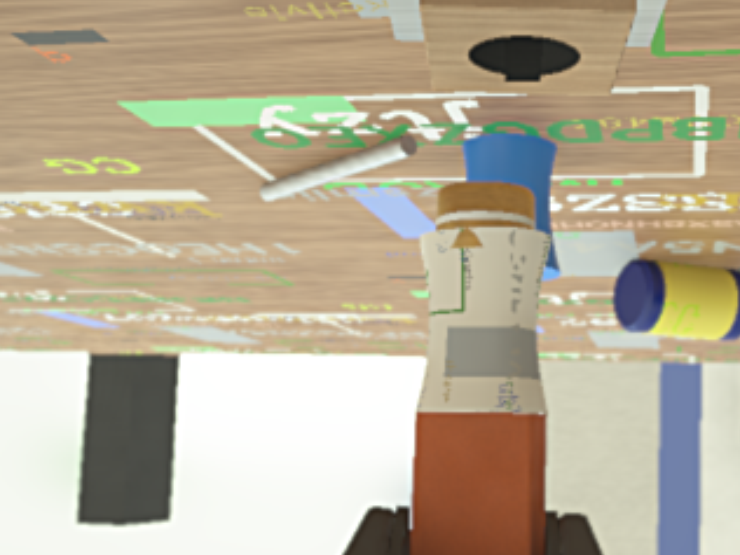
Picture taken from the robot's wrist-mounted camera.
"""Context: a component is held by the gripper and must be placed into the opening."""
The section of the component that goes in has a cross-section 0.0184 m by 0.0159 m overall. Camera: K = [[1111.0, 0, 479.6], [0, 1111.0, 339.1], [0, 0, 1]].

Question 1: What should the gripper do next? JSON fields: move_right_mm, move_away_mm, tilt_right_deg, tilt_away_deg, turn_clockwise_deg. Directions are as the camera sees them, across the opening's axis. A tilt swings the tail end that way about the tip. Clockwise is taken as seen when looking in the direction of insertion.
{"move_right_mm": 5.4, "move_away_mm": -6.8, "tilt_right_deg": 0, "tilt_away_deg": 0, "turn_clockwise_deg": 21}
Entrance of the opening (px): [524, 57]
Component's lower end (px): [486, 192]
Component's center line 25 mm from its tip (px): [482, 346]
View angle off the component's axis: 76 degrees
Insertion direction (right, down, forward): [0.03, -0.99, 0.11]
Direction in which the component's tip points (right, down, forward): [0.03, -0.99, 0.11]
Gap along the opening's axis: 20.3 mm
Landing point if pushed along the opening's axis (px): [490, 71]
